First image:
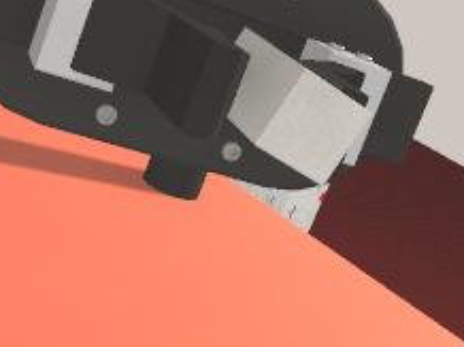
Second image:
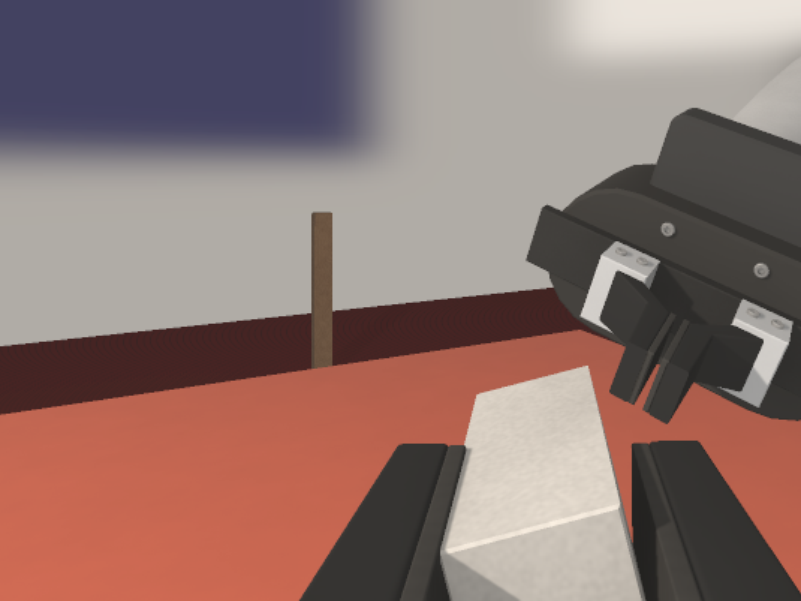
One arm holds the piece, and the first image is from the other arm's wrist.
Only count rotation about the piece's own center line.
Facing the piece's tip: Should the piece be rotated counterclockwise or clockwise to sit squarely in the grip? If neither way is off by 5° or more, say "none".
counterclockwise
